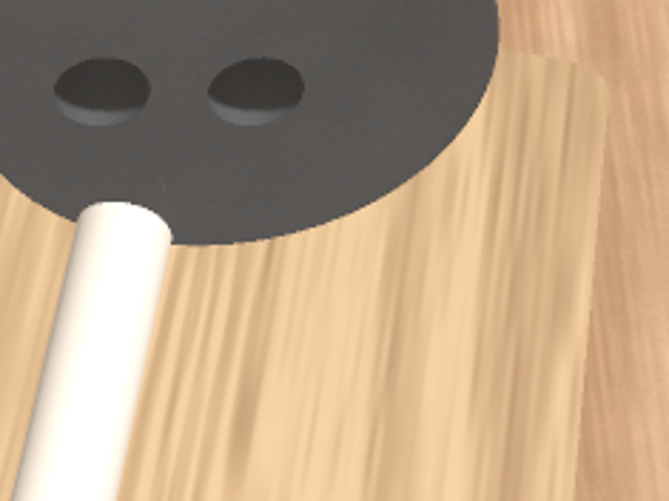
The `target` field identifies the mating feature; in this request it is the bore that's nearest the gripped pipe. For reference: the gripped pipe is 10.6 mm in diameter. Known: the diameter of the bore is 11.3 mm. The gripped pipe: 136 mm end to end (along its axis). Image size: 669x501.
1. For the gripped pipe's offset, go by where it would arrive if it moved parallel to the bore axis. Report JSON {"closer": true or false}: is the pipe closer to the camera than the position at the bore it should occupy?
{"closer": true}

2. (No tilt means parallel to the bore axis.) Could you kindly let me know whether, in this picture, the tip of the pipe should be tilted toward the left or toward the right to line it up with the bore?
The tip should be tilted toward the left.

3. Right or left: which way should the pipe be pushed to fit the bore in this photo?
It should be pushed to the left.

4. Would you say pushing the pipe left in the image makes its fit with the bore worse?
No

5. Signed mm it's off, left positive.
-1.6 mm

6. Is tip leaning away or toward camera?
toward

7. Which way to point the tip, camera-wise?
Away from the camera.
